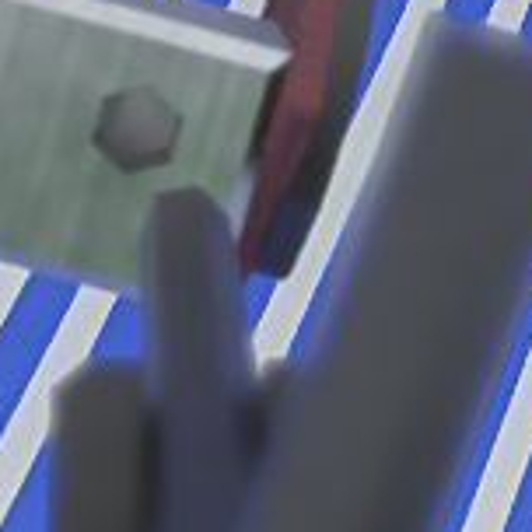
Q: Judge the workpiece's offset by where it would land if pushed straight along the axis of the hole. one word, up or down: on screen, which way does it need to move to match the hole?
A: up

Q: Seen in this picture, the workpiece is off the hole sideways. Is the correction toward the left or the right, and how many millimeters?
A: Toward the left, 3 mm

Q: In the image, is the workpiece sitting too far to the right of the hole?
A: Yes

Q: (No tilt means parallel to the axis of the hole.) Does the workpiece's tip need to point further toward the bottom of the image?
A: Yes

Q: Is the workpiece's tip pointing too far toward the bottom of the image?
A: No

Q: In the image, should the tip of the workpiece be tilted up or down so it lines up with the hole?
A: down
